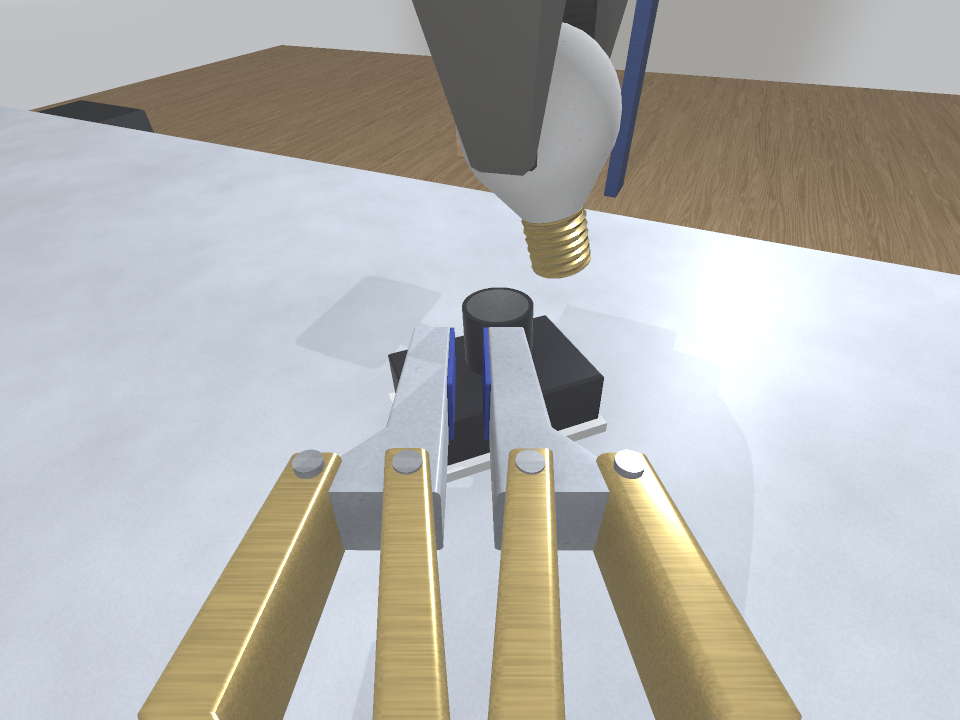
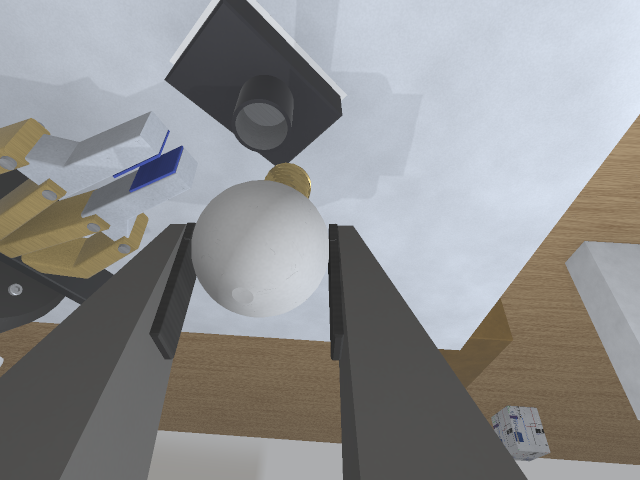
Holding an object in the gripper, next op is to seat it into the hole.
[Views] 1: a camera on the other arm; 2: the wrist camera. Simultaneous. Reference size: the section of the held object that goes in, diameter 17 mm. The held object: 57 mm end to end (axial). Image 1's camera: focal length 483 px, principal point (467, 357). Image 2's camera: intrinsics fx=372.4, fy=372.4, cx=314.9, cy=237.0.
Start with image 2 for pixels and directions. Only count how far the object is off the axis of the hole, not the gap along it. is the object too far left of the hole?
no
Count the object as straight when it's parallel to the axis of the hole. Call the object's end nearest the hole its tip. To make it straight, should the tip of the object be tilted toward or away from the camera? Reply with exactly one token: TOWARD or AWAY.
TOWARD
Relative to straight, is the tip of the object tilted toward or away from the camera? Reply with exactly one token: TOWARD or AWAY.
AWAY
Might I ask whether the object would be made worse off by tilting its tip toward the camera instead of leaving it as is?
No
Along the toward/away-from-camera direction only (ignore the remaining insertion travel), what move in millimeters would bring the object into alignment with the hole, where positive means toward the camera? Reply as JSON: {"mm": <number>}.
{"mm": 13.6}
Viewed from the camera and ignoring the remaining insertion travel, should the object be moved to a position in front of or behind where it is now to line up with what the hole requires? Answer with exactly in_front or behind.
in_front
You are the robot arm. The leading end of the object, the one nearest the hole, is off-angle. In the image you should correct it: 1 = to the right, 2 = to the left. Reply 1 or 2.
2
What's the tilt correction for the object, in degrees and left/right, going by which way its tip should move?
10° left
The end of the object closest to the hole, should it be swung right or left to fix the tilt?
It should be swung left.
